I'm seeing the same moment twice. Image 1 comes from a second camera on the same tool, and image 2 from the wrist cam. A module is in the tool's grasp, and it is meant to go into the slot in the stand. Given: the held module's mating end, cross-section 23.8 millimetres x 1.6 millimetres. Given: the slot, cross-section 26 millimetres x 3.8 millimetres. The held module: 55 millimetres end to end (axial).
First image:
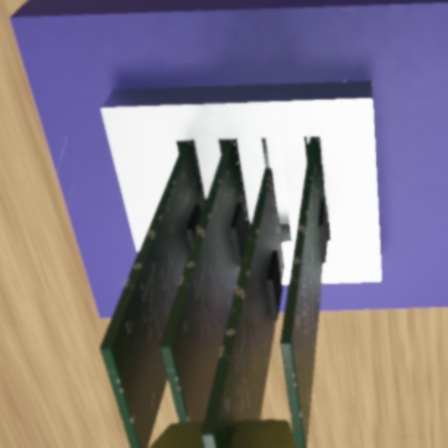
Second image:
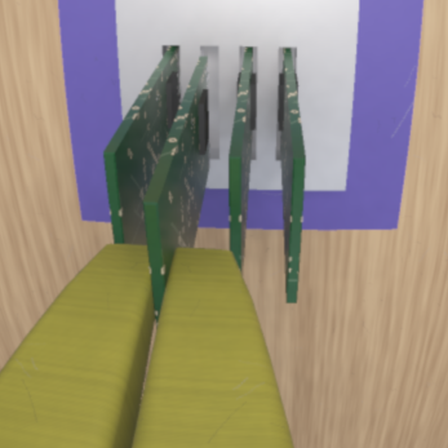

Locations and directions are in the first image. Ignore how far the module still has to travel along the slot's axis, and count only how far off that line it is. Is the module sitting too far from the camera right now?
Yes
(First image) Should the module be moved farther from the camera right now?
No
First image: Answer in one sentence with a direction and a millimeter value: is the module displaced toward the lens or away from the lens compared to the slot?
It is displaced 0.8 mm away from the lens.
